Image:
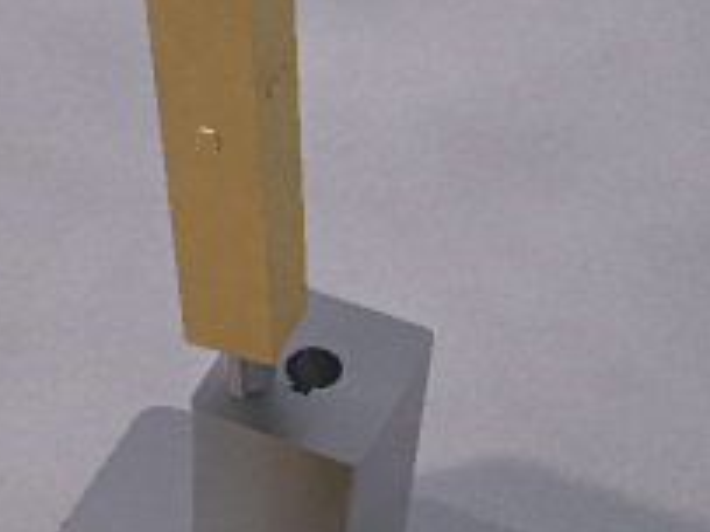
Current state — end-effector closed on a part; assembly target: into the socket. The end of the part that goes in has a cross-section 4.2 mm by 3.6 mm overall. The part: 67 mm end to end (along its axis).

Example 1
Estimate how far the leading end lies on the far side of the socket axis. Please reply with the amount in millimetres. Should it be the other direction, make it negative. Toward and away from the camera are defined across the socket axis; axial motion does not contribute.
-1.2
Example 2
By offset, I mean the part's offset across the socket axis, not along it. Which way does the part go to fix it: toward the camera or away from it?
Away from the camera, 1.2 mm.
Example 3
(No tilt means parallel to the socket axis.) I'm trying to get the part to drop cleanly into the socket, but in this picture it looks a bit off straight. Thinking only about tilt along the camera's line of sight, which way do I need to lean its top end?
Toward the camera
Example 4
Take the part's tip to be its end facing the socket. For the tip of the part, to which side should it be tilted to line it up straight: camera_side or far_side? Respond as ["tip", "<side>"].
["tip", "far_side"]
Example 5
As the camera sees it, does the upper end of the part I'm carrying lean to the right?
No
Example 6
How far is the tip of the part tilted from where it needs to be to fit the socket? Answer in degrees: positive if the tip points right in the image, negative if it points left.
+5°
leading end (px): [250, 374]
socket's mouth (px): [313, 368]
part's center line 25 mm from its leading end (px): [226, 65]
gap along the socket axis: 0.3 mm
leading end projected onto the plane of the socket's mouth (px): [250, 378]
